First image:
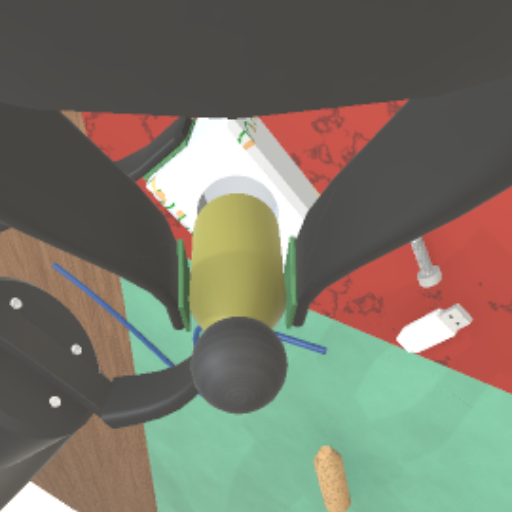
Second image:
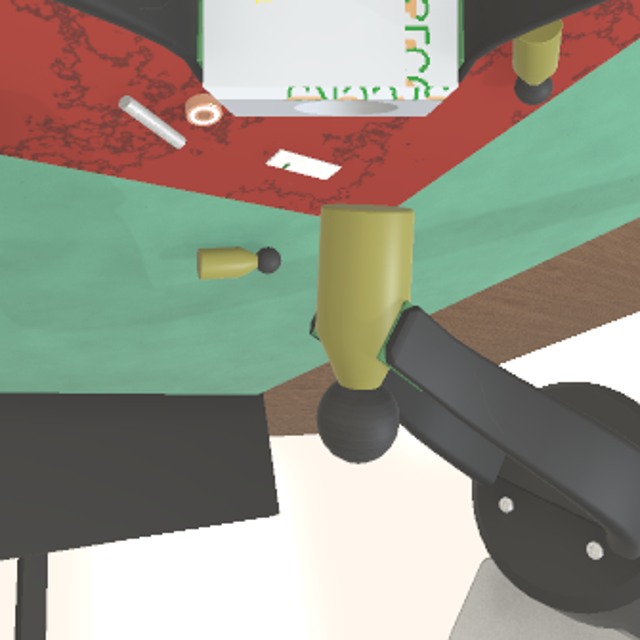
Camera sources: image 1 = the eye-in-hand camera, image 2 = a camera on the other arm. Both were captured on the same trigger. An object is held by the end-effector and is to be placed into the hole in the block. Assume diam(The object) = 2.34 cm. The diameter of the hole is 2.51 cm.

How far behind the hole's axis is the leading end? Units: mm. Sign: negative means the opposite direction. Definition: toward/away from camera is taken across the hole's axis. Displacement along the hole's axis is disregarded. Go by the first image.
-8
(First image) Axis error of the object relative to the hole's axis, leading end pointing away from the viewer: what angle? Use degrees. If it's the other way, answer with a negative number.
1
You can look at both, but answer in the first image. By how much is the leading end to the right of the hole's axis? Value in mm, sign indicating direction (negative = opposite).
0
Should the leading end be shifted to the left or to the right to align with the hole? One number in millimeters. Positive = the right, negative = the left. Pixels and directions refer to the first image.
0
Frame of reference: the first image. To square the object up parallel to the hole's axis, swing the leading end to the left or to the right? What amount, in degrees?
4 deg right
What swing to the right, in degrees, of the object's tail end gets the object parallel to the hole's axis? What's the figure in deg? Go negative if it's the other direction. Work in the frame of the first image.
-4
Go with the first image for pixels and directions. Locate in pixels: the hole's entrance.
(237, 215)
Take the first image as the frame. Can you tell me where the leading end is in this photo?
(236, 233)
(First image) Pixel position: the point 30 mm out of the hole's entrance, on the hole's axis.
(231, 271)
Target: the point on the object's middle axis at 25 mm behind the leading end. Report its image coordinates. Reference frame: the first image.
(237, 287)
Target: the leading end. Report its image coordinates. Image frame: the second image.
(367, 207)
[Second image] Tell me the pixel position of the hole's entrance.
(346, 108)
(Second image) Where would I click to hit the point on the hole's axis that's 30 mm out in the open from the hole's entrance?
(346, 233)
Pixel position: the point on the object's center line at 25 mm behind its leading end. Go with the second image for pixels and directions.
(363, 306)
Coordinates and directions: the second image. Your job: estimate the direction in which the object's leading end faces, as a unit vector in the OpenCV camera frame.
[0.04, -1.00, -0.03]
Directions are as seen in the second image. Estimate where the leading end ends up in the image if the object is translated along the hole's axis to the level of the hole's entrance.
(367, 111)
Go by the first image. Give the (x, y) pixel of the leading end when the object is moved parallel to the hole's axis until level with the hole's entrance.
(241, 189)
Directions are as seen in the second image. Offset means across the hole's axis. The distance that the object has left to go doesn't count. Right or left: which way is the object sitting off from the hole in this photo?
right
